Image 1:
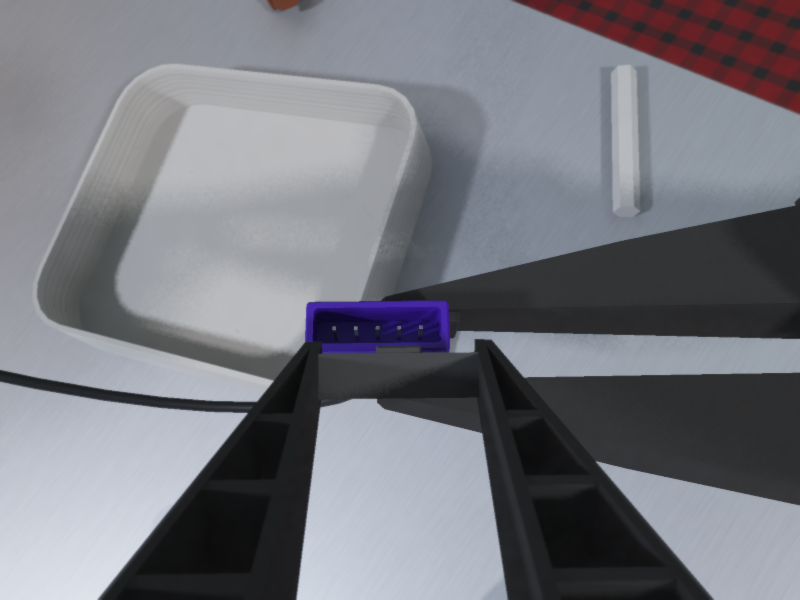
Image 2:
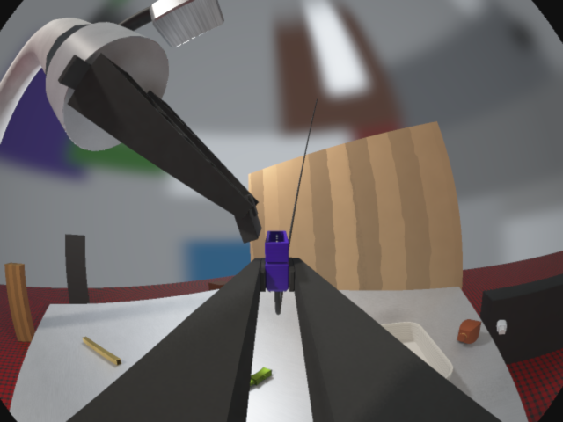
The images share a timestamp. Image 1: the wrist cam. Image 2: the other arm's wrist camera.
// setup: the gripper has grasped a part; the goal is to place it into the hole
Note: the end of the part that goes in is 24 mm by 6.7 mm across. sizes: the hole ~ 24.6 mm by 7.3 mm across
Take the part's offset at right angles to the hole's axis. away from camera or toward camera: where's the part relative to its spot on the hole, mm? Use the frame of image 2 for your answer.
toward camera, 3 mm
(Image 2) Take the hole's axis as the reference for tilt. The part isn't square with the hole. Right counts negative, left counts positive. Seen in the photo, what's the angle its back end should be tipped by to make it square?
-17°
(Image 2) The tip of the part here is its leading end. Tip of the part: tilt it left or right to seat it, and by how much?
Left by 17°
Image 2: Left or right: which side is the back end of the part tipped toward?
Left
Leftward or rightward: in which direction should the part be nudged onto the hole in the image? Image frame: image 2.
Rightward
